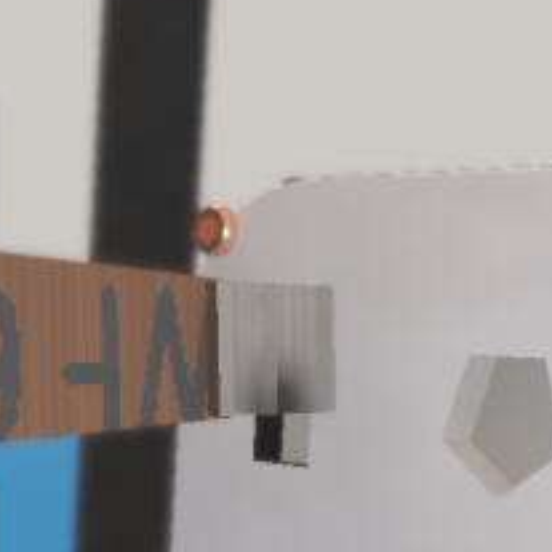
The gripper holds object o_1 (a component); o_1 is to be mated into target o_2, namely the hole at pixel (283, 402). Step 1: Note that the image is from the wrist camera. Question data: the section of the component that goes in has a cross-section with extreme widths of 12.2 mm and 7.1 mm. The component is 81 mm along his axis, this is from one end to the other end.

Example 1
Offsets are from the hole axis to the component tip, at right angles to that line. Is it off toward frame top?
Yes

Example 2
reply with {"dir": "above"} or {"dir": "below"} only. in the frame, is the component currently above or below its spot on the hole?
{"dir": "above"}

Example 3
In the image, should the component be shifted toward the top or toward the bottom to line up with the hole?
Toward the bottom

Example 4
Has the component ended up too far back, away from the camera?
No

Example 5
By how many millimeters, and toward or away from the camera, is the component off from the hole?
12 mm toward the camera.

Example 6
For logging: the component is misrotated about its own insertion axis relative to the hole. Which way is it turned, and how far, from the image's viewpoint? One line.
counterclockwise 4 degrees

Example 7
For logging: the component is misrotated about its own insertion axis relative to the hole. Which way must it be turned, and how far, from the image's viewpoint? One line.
clockwise 4 degrees

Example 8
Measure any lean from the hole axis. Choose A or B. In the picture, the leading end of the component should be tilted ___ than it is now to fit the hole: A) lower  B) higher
A

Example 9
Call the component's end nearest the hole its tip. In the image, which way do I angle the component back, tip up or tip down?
Tip down

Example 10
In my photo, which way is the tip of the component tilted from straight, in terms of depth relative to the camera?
Away from the camera
